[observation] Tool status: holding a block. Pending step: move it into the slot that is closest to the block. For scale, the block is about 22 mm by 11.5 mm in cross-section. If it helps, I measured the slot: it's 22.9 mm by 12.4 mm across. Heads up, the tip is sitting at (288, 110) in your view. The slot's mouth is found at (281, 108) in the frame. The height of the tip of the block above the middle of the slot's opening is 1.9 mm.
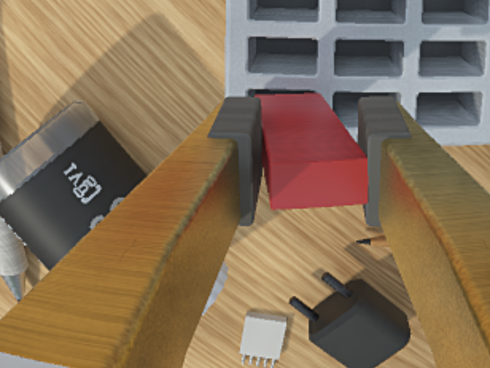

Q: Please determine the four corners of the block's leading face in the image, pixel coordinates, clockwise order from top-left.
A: (254, 94), (321, 92), (321, 125), (255, 128)

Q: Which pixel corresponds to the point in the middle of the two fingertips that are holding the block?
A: (309, 138)

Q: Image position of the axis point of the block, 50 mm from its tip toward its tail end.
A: (309, 159)

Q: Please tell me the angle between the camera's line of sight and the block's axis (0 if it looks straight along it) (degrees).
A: 16°

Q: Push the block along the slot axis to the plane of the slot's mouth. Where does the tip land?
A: (288, 108)

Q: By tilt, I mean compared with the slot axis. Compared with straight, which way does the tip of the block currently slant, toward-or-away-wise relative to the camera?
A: Away from the camera

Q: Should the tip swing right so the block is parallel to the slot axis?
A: yes

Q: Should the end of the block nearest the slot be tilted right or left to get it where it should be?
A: right

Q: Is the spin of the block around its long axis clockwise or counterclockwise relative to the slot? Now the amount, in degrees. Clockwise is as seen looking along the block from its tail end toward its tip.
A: counterclockwise, 2°

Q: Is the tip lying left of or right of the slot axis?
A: right
